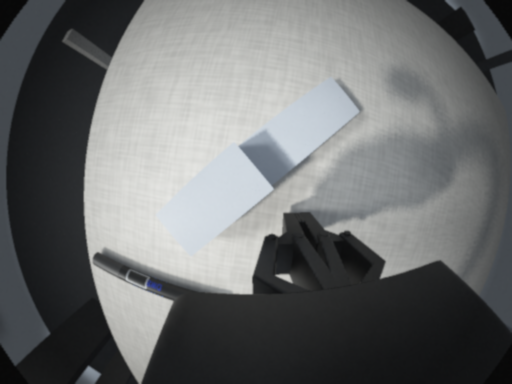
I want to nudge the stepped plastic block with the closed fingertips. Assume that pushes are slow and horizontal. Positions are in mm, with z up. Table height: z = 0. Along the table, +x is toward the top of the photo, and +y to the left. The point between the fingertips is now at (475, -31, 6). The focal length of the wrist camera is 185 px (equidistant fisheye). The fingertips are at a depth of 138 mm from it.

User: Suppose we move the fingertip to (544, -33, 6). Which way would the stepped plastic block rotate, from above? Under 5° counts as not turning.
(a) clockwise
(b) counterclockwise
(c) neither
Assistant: b
